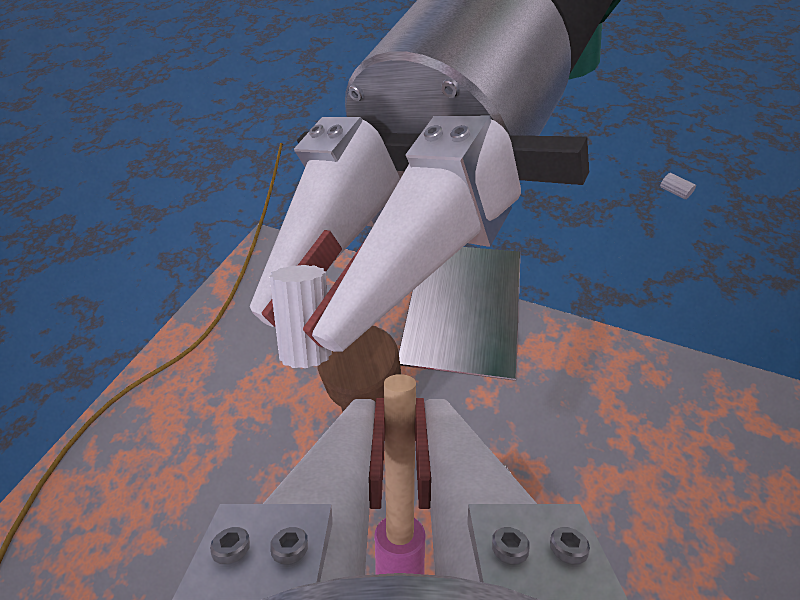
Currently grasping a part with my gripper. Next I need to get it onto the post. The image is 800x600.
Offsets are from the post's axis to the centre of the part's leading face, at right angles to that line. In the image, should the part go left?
No
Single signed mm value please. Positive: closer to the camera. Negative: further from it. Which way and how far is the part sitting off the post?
-15.7
